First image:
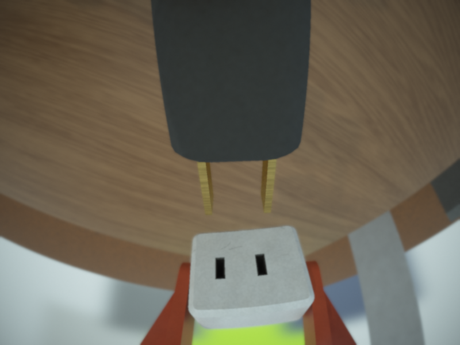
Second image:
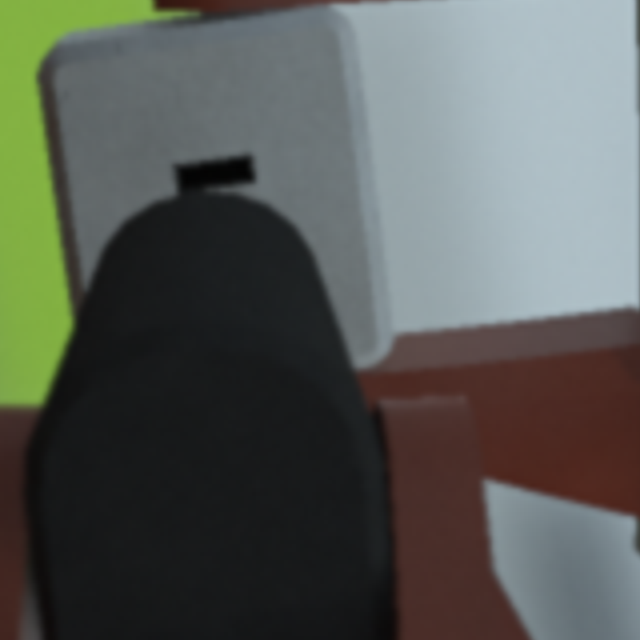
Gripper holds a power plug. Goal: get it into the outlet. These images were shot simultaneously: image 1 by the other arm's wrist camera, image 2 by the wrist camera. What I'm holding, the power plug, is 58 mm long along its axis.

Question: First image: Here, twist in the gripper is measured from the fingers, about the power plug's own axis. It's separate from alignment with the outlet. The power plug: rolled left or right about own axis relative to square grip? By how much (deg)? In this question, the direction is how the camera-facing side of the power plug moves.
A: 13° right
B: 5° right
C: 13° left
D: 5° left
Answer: B
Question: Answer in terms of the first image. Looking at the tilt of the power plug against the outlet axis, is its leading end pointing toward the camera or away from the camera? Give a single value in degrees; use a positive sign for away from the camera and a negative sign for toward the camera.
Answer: -1
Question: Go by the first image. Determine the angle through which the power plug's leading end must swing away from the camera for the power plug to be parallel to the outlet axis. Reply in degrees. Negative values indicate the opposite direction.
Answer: +1
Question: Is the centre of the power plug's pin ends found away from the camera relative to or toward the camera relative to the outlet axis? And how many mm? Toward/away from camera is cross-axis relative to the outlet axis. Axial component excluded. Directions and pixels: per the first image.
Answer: away, 1.9 mm
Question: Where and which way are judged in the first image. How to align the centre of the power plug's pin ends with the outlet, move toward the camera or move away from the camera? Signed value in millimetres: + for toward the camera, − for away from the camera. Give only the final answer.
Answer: +1.9
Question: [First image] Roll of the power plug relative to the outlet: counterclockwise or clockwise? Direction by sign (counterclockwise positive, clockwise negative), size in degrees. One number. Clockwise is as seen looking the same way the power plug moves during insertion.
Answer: -2
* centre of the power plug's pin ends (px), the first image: (237, 205)
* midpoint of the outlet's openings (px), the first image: (240, 266)
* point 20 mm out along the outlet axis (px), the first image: (237, 227)
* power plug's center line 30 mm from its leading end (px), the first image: (233, 66)
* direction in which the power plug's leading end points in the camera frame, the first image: [0.04, 0.81, 0.59]
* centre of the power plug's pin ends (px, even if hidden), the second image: (211, 300)
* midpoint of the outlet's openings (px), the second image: (223, 237)
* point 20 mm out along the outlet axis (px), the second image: (232, 286)
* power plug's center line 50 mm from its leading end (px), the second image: (210, 513)
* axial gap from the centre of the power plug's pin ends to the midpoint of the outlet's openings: 25.7 mm
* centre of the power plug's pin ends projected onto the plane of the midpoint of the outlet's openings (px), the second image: (203, 235)
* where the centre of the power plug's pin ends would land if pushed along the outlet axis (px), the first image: (241, 261)
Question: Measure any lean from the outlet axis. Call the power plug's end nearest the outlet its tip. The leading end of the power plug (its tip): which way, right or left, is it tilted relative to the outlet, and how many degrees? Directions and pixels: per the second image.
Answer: Right, 2°
